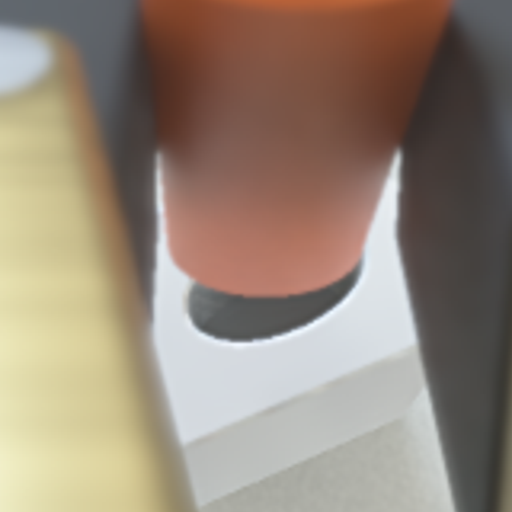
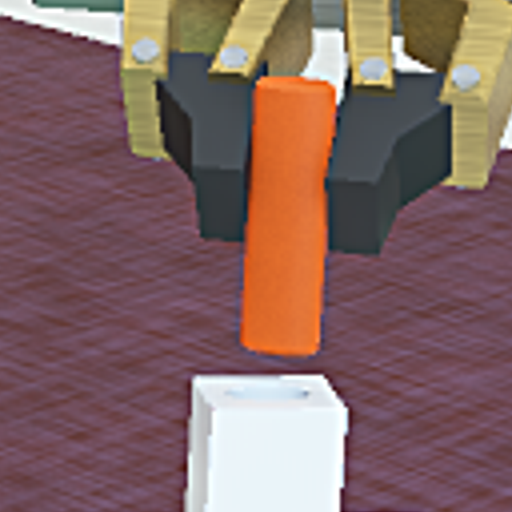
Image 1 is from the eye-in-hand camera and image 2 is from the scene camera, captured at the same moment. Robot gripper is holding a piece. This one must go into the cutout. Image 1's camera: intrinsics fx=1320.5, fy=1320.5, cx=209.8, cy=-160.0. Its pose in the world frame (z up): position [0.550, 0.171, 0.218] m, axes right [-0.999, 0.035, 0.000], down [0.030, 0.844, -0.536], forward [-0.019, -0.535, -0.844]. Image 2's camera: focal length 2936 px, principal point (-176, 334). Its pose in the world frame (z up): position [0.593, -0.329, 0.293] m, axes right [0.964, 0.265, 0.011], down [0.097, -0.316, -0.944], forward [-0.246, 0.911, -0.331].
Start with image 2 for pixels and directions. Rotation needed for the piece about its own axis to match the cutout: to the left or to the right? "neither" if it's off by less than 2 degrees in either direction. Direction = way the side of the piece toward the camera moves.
right
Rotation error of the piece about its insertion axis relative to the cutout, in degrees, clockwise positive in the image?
+22
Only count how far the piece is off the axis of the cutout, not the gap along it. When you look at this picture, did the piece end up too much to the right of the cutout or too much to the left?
right
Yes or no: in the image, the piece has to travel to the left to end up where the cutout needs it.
Yes
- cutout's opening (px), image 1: (277, 279)
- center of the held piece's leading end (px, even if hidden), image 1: (264, 248)
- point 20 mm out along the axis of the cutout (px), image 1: (291, 195)
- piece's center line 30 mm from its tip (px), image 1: (285, 82)
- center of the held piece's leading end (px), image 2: (278, 350)
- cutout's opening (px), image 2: (269, 392)
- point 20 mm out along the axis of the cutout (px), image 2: (276, 280)
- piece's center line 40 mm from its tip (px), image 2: (293, 121)
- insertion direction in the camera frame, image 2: [-0.01, 0.94, 0.33]
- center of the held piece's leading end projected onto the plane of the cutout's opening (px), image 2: (275, 393)
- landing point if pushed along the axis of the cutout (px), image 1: (260, 276)
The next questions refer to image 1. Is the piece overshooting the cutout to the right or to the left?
left
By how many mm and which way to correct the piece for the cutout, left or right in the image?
1 mm right
